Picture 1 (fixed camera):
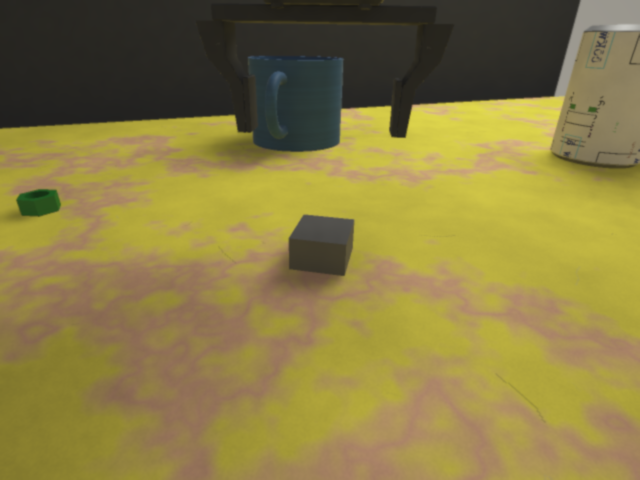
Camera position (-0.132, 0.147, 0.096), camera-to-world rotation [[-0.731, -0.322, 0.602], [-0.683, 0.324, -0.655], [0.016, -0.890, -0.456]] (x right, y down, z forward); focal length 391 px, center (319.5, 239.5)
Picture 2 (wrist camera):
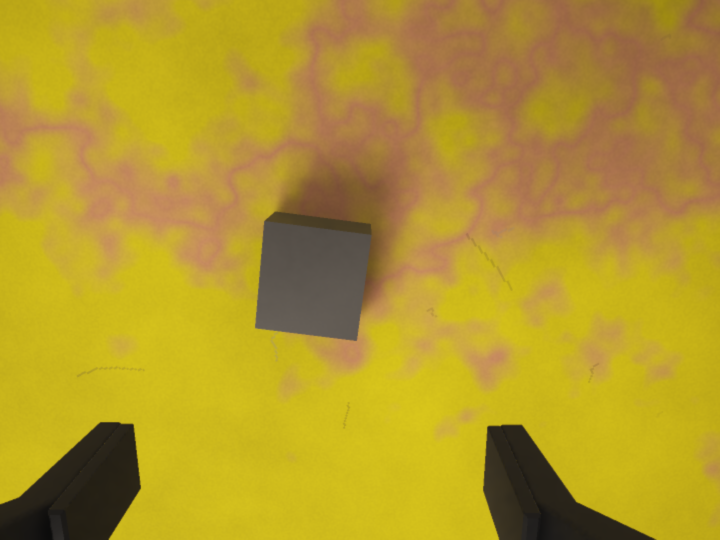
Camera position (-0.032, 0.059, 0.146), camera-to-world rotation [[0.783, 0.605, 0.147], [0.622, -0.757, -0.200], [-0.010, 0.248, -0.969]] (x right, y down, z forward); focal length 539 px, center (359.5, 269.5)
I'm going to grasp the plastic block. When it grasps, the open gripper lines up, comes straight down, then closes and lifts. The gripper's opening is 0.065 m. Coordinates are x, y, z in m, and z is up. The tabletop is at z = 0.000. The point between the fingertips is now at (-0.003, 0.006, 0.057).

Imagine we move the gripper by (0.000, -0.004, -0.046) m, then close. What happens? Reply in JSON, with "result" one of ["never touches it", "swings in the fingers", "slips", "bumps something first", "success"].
{"result": "never touches it"}

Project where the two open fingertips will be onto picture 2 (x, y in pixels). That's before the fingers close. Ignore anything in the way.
(200, 365) and (438, 366)

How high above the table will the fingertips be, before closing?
0.010 m

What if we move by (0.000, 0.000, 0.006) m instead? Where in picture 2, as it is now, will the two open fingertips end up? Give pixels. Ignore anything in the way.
(122, 478) and (490, 480)

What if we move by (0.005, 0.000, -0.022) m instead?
(196, 411) and (479, 412)
